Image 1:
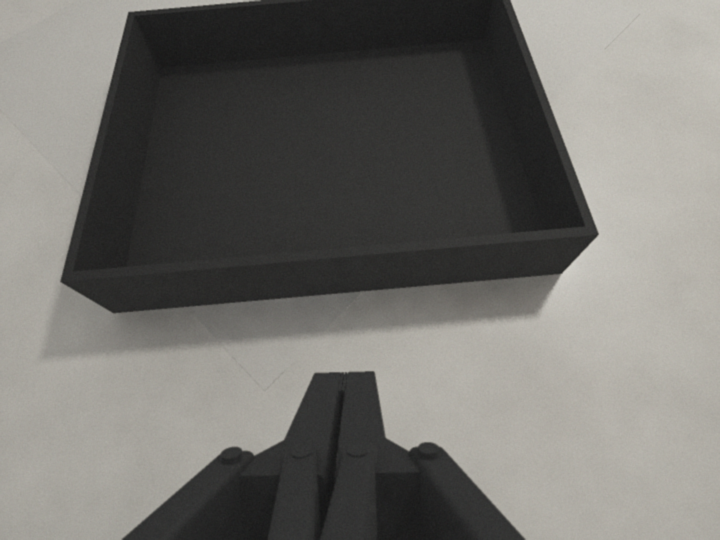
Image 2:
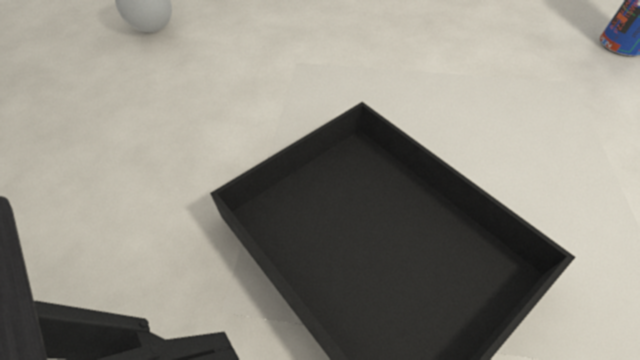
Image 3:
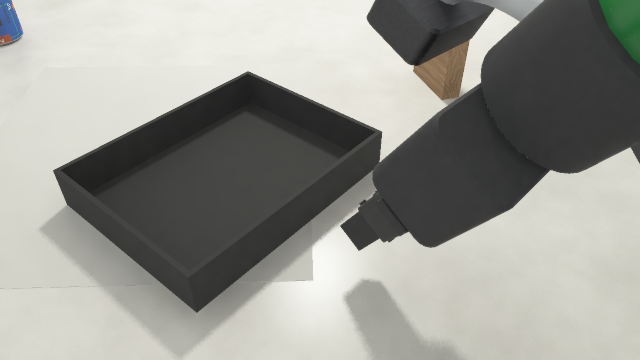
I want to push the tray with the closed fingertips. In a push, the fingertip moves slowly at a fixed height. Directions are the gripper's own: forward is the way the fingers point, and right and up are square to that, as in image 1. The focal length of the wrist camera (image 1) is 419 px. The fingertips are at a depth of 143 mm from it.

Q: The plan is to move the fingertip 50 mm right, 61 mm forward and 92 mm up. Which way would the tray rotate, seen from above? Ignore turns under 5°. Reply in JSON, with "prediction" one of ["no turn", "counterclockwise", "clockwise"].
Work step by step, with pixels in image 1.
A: The push goes from [345, 402] to [455, 145].
In image 1, it goes mostly up.
The center of mass is at [327, 141]. Projected to the push's height, it's at [322, 112].
The push's line passes right of the center of mass.
Pushing up, right of the center of mass, turns it counterclockwise.
Answer: {"prediction": "counterclockwise"}

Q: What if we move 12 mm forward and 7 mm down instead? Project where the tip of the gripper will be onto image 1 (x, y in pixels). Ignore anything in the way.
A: [348, 405]

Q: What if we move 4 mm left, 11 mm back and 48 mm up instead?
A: [322, 266]

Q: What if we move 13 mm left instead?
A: [308, 403]
